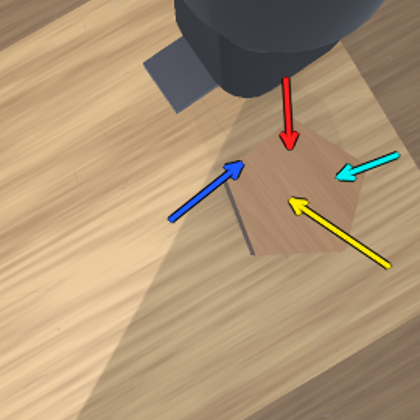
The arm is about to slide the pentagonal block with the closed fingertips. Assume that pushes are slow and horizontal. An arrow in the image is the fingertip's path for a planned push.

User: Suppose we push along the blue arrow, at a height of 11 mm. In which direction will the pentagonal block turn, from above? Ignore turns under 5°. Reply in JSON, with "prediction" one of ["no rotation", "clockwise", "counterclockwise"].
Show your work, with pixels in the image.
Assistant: The push goes from (171, 219) to (240, 164).
In the image, it goes mostly right.
The center of mass is at (292, 194).
The push's line passes above the center of mass.
Pushing right, above the center of mass, turns it clockwise.
Answer: {"prediction": "clockwise"}
